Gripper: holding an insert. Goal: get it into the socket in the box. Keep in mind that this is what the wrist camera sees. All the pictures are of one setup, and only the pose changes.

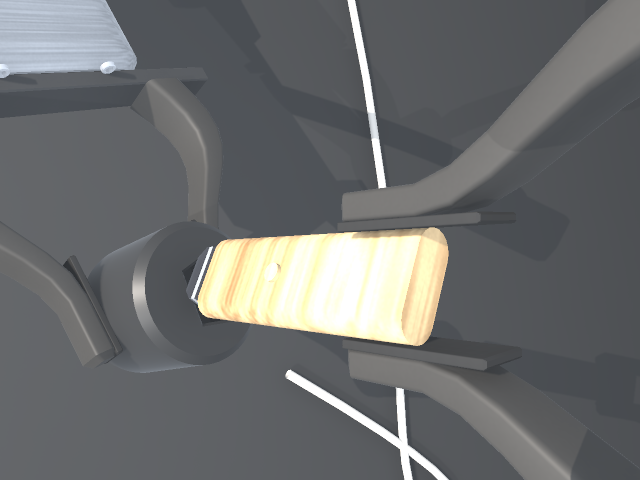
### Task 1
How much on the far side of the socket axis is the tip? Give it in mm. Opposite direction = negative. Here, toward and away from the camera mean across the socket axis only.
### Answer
-2.3
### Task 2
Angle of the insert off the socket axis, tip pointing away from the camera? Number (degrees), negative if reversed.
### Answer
6

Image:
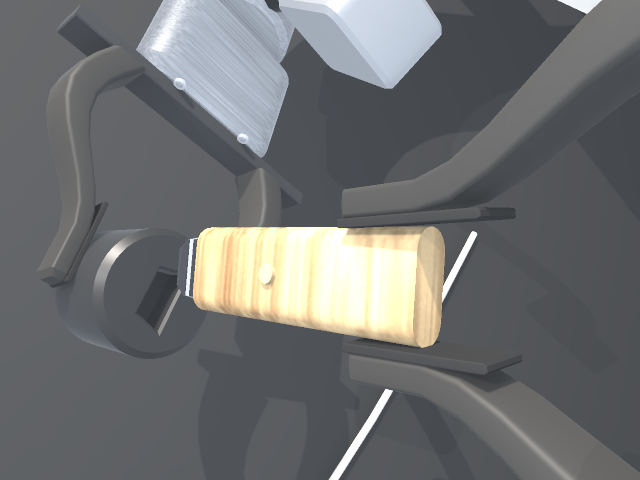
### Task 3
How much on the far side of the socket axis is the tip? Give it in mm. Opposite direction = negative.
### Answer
-7.4
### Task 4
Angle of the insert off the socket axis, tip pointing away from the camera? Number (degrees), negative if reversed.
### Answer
-2

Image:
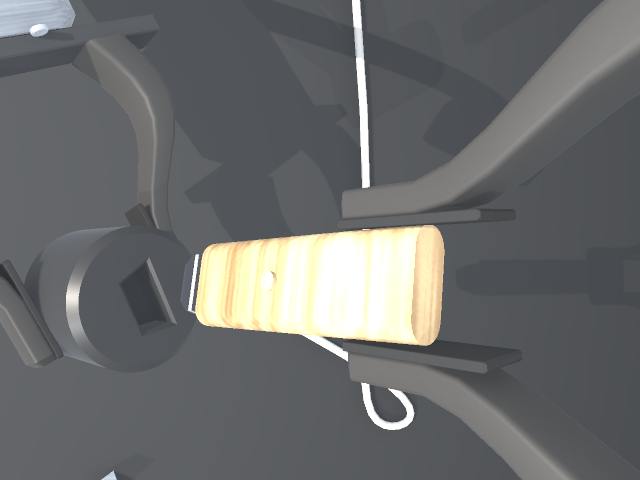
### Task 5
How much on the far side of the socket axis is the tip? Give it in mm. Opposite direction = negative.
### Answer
5.7
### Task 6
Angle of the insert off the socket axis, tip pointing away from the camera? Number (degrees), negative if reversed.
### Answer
1

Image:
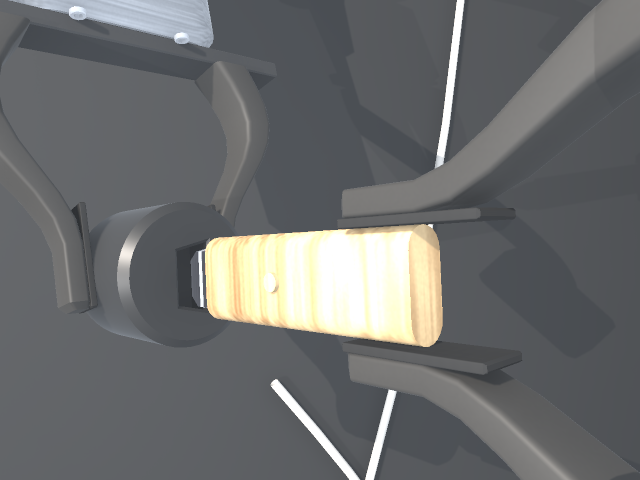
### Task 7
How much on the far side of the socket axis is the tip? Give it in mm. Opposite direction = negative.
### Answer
0.0
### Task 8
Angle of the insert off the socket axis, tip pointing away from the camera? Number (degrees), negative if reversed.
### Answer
0

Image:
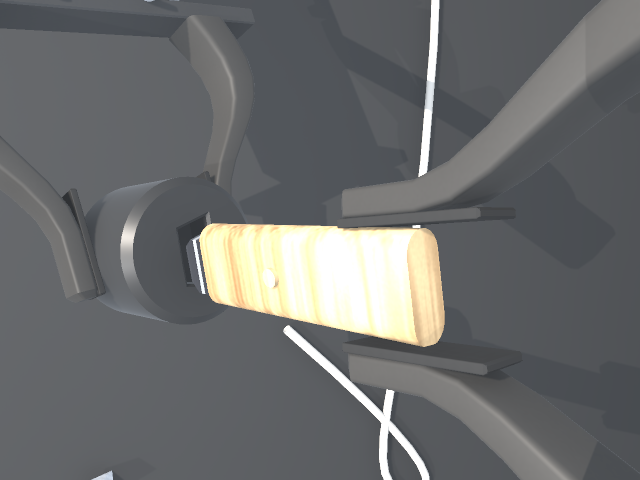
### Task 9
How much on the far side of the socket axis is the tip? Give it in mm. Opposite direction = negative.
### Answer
-0.4
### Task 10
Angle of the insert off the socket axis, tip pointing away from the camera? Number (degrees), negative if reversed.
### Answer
-1

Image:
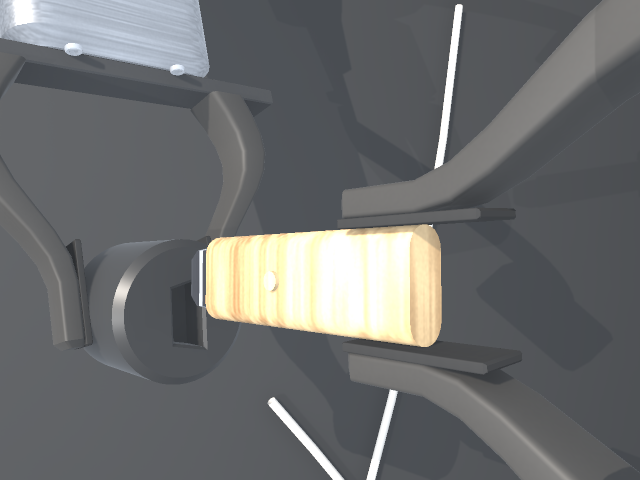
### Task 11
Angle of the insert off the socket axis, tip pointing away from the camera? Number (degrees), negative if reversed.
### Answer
0

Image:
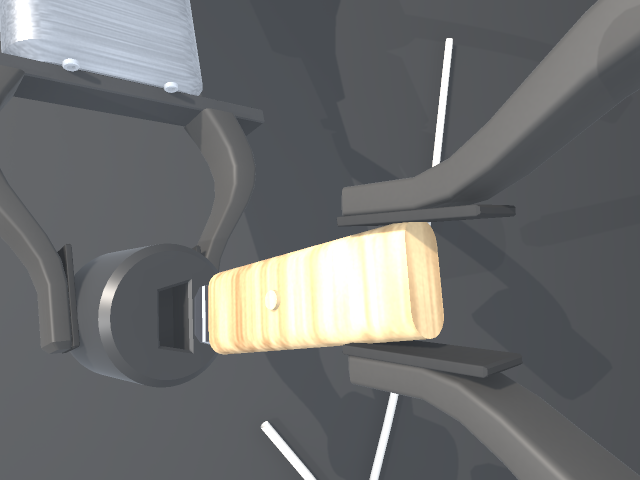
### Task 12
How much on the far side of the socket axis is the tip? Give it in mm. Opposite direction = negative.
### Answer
2.7
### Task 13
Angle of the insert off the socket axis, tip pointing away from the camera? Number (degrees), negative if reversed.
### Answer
1

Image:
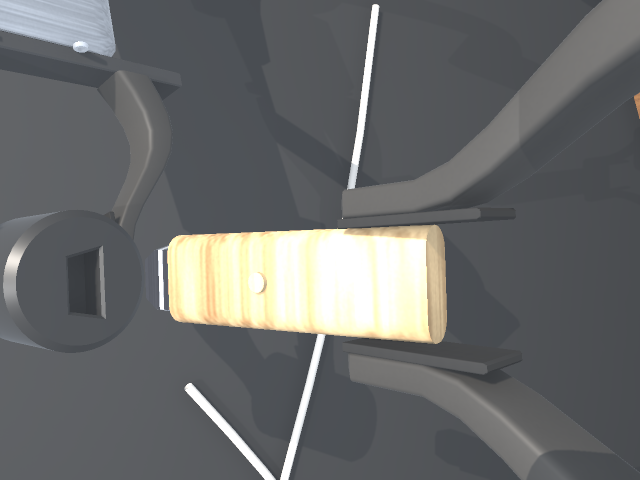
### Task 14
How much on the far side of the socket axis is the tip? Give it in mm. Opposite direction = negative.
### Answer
3.3
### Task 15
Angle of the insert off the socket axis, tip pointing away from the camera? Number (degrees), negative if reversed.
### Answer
-7
